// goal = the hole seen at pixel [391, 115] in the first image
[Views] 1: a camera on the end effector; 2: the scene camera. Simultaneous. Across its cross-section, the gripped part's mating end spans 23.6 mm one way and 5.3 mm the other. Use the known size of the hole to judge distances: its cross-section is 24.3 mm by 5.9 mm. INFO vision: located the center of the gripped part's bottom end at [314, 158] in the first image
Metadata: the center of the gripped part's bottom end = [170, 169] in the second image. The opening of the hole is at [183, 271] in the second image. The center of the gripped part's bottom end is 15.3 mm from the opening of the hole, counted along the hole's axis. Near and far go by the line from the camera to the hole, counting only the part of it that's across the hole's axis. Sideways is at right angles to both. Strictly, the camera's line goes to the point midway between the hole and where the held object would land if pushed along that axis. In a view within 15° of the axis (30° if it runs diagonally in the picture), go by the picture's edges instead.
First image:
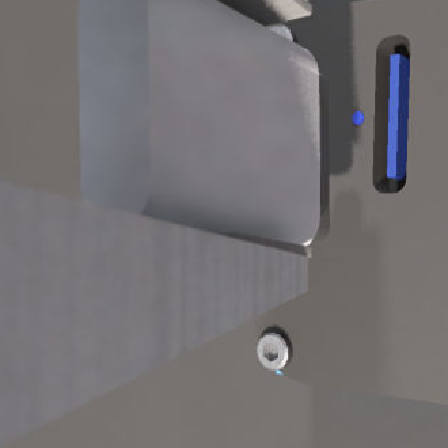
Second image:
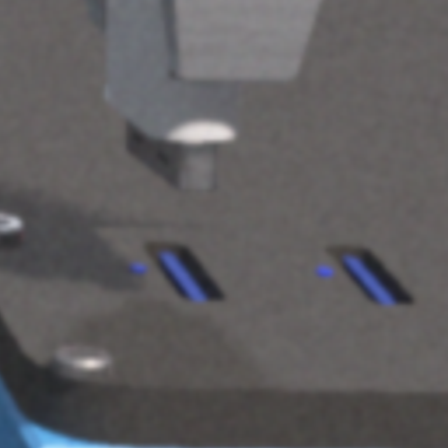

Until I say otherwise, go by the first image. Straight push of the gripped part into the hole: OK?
No. Tilt the gripped part's back end 3 deg toward the camera, pivoting on its leading end. Twist it 4 deg clockwise, as seen from its back end. Shift the gripped part 9.4 mm up in the image and 1.7 mm toward the camera. Then guide it straight in.
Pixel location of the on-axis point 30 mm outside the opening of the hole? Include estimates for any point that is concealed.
[284, 70]
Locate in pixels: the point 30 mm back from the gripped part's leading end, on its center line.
[154, 109]
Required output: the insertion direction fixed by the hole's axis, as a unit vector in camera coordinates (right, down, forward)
[0.50, -0.08, 0.87]
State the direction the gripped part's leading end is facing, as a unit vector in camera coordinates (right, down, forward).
[0.53, -0.02, 0.85]
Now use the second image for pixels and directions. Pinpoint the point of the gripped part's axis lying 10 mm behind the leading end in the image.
[171, 88]
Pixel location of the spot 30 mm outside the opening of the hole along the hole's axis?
[200, 35]
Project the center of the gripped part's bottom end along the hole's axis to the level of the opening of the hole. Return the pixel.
[162, 291]
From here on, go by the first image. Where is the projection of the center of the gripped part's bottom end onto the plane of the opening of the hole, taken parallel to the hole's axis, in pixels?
[363, 170]
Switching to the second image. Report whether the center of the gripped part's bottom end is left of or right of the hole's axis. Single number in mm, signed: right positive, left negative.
-2.4
